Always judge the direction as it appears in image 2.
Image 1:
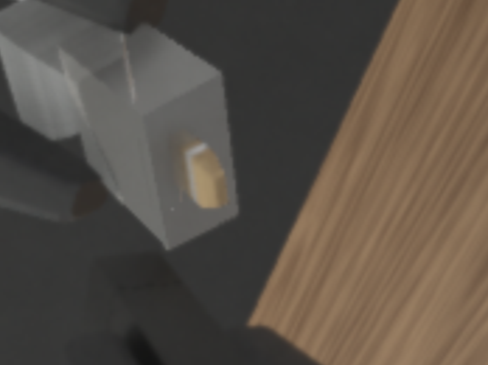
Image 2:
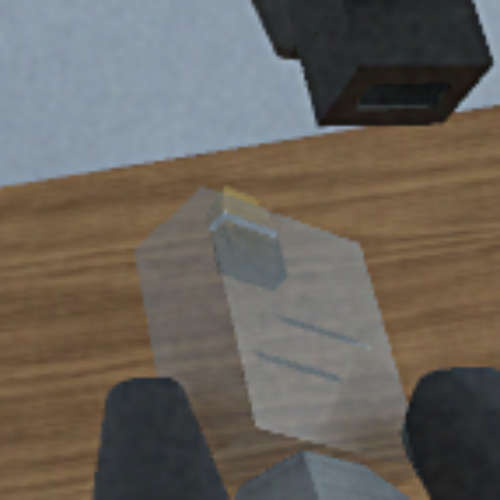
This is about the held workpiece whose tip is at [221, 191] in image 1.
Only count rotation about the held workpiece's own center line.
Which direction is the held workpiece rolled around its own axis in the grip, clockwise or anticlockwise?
Clockwise
